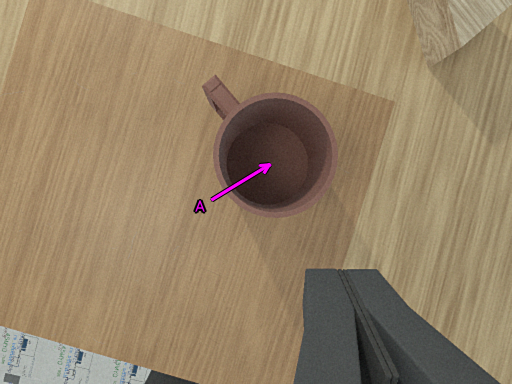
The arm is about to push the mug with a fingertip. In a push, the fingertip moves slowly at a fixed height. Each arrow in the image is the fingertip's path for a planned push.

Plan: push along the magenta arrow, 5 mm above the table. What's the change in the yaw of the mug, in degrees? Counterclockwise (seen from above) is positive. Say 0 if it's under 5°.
23
